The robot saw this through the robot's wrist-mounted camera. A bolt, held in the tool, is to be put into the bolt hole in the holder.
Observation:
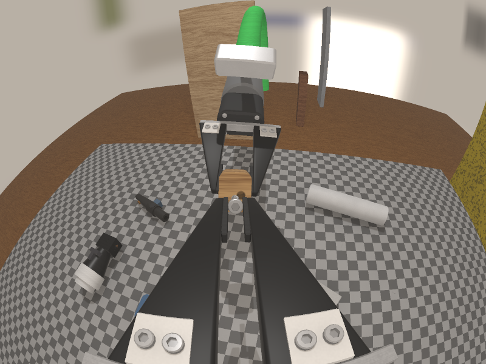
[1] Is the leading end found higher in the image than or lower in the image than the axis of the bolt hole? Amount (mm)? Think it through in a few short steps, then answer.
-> Leading end at (235, 198), bolt hole at (241, 195)
Gap along the axis ≈ 12.1 mm
Pushed straight in, it lands at (235, 194)
Its miss has a component of 0.9 px up in the image
Scale that way ≈ 1.39 px/mm
Offset = 0.9 / 1.39 = 0.6 mm
=> 0.6 mm higher

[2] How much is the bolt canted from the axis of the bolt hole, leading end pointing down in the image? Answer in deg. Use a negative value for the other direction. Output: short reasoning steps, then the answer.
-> Leading end at (235, 198)
30 mm back along its center line: (235, 206)
If it were straight, that would be at (235, 211)
The difference has a component of 5.1 px up in the image
At about 1.91 px/mm, that's 5.1 / 1.91 = 2.7 mm
Its tail end leans asin(2.7 / 30) = 5° that way, so its leading end points down in the image
=> 5

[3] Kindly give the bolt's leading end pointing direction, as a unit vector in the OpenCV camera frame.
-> [-0.04, -0.05, 1.00]
